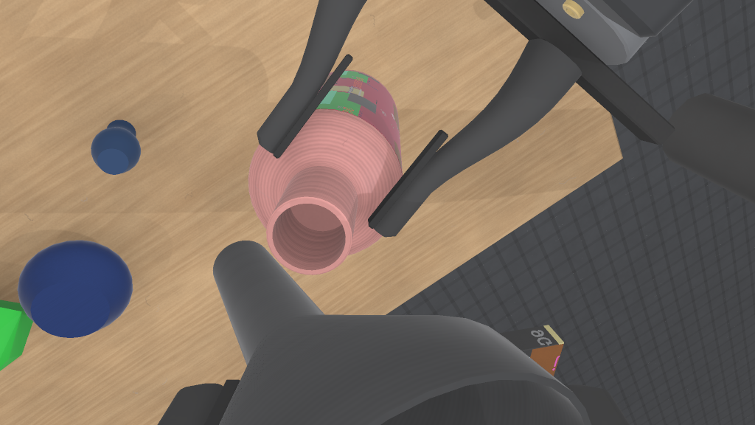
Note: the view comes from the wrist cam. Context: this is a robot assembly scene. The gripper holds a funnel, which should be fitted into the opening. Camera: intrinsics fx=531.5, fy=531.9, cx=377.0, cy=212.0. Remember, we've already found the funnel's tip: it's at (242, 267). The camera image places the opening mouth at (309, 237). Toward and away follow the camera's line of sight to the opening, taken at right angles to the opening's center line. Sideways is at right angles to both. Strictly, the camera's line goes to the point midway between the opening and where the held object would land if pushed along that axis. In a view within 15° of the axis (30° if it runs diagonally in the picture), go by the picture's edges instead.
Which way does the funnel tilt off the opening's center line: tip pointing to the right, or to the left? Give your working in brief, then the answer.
Tip at (242, 267)
30 mm back along its center line: (291, 347)
If it were straight, that would be at (191, 360)
The difference has a component of 86.5 px to the right
At about 6.49 px/mm, that's 86.5 / 6.49 = 13.3 mm
Its tail end leans asin(13.3 / 30) = 26° that way, so its tip points to the left
=> Left
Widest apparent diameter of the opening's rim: 74 px
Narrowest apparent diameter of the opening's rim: 66 px
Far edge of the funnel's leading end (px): (234, 292)
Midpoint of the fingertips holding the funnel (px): (391, 397)
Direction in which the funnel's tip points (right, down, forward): [-0.47, -0.34, 0.82]
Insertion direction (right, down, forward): [0.02, -0.38, 0.93]
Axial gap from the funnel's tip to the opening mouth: 17.0 mm
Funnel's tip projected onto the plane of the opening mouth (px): (261, 232)
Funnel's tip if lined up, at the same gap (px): (297, 272)
